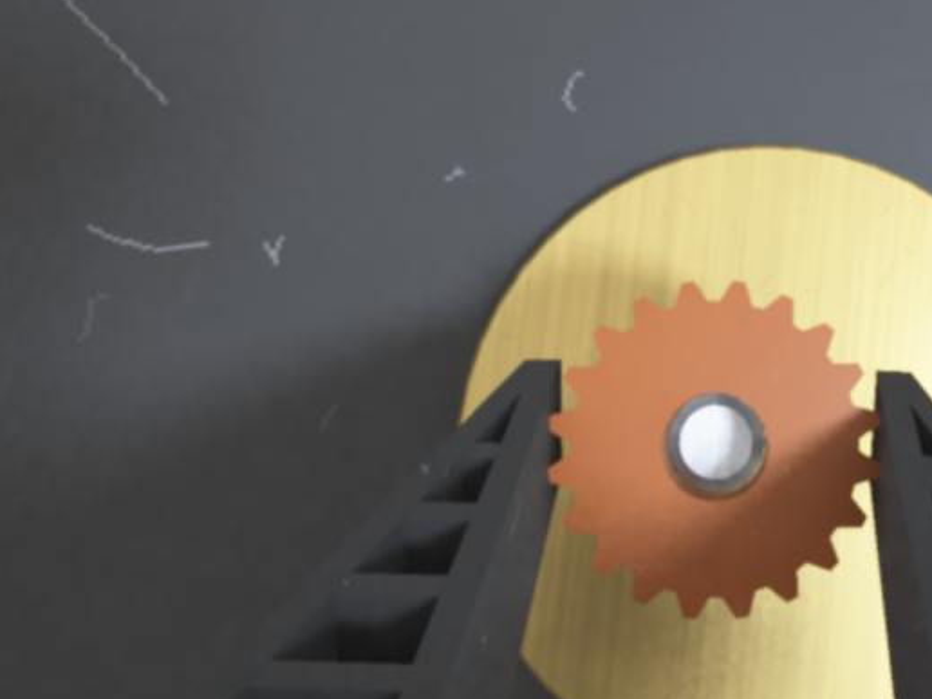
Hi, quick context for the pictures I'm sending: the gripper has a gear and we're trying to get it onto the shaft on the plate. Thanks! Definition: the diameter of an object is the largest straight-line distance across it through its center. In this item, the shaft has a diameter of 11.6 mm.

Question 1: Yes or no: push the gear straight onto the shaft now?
Yes. It's lined up and straight, so push it straight on.
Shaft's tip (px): [716, 442]
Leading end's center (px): [716, 443]
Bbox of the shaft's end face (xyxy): [680, 405, 752, 478]
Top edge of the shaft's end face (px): [716, 405]
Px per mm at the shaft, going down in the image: 8.6
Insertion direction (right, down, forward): [-0.02, 0.16, 0.99]
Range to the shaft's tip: 17.3 cm
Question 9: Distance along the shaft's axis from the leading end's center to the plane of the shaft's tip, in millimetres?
Hard to tell when looking along the axis: probably 0 to 7 mm. A side view would help.
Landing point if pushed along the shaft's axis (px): [716, 443]
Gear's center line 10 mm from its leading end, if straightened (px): [714, 446]
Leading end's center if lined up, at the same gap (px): [716, 442]
